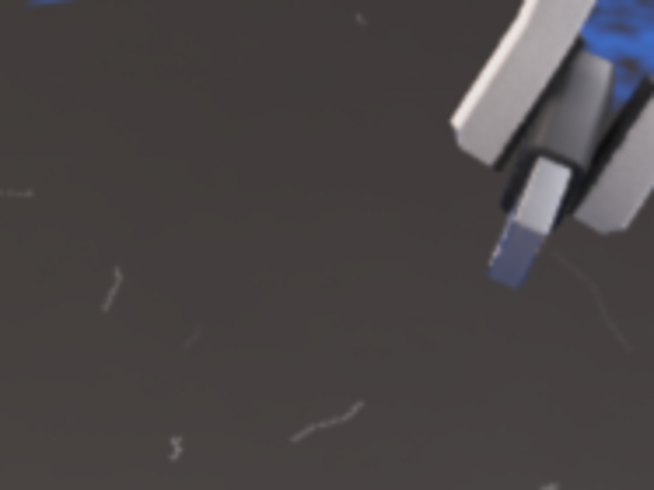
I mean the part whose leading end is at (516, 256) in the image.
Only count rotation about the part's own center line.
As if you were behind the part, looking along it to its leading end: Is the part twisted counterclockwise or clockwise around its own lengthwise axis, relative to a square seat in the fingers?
clockwise

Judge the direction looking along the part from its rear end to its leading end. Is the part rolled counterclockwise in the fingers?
no
